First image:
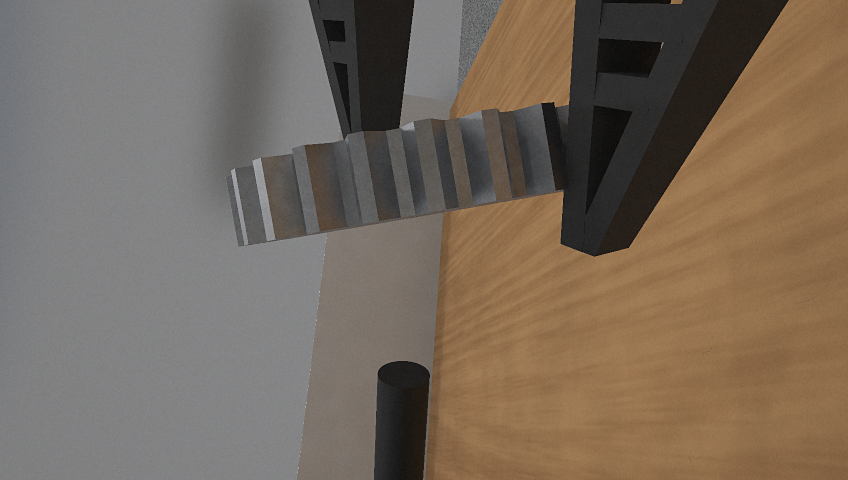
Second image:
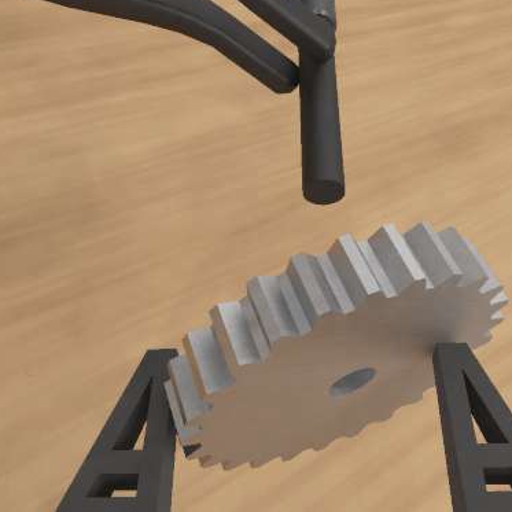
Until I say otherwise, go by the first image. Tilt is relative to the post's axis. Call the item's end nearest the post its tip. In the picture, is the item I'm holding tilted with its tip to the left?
No
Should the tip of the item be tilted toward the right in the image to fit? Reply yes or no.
no
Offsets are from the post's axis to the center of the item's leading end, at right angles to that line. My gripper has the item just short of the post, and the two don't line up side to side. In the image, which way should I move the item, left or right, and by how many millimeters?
Left, 3 mm
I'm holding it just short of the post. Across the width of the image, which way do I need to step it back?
To the left.
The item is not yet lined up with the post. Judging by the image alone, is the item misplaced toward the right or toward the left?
Toward the right
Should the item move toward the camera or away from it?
toward
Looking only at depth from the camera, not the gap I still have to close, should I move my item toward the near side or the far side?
Toward the near side.
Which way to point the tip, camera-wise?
Away from the camera.
